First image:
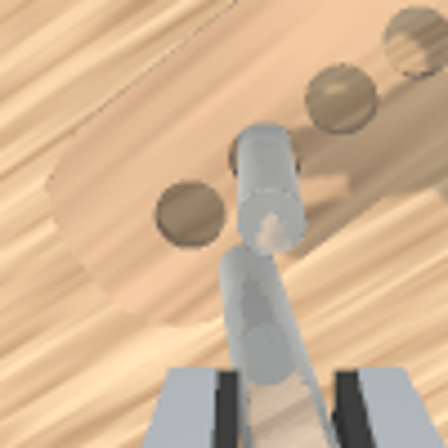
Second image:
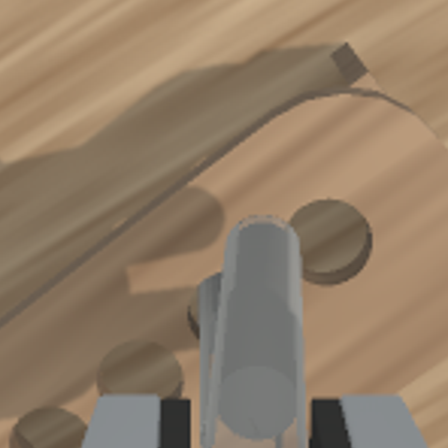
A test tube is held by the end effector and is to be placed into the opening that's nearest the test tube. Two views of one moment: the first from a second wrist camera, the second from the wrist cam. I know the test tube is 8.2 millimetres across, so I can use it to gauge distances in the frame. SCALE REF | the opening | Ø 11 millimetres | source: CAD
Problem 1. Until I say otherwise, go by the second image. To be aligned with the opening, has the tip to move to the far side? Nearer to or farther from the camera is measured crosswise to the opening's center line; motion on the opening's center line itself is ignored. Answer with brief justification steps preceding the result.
The second image: tip at [262, 247], opening at [327, 242]
The first image: tip at [246, 269], opening at [190, 215]
Let g be the gap along the axis, d the offset away from the second image's camera, and s the offset to the right in the second image
s ≈ -7.4 mm
In the second image it looks -1.7 mm out along the axis: 0.29 g + 0.95 d + 0.07 s = -1.7
In the first image it looks 6.2 mm out along the axis: 0.26 g - 0.87 d + 0.41 s = 6.2
Solving: g = 15.5 mm, d = -6.0 mm
=> Yes
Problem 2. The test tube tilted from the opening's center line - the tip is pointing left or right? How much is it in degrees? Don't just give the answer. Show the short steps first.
Tip at [262, 247]
30 mm back along its center line: [258, 360]
If it were straight, that would be at [277, 341]
The difference has a component of 23.2 px left
At about 11.13 px/mm, that's 23.2 / 11.13 = 2.1 mm
Its rear end leans asin(2.1 / 30) = 4° that way, so its tip points right
=> 4 degrees right
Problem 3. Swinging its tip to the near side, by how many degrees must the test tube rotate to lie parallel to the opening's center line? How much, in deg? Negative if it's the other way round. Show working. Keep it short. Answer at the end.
If it were straight, the test tube would be seen about 17° from end-on
It's seen about 20° from end-on
Its rear end leans 20 - 17 = 3° to the far side, so its tip points to the near side
=> -3
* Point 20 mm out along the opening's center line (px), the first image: [183, 252]
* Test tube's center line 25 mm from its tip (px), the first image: [259, 319]
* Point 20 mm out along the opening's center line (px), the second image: [343, 294]
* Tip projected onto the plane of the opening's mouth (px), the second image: [256, 210]
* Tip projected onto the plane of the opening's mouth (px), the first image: [246, 239]
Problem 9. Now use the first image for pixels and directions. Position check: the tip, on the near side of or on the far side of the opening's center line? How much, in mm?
3.2 mm to the far side
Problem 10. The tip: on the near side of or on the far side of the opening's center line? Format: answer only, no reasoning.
Far side
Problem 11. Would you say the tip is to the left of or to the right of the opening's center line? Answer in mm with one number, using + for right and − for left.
8.9
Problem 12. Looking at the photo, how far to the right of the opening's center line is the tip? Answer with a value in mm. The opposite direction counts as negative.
8.9
